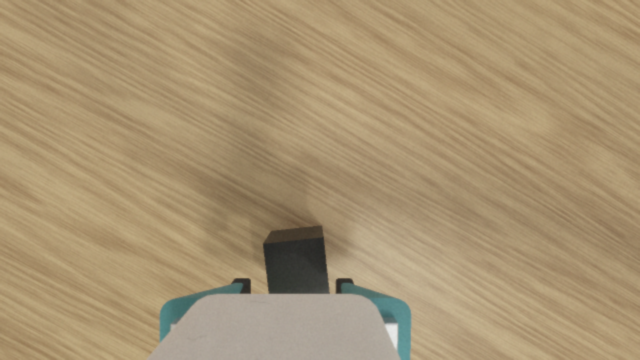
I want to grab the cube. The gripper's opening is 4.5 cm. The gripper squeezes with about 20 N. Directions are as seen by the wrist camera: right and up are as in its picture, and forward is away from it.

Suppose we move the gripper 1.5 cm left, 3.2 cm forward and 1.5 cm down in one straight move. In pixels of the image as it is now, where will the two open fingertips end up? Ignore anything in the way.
[238, 298] and [309, 298]

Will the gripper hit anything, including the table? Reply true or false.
true

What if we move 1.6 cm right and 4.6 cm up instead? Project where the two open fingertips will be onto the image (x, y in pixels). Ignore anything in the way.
[282, 205] and [366, 205]

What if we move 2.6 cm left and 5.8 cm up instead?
[203, 184] and [287, 184]

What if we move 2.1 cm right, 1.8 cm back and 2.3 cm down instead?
[287, 355] and [381, 354]

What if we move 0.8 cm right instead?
[266, 292] and [350, 292]

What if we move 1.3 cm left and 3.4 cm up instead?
[226, 228] and [310, 228]

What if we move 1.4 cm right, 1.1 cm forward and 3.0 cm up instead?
[280, 231] and [359, 232]

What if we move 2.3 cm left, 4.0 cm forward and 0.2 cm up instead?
[229, 266] and [297, 266]
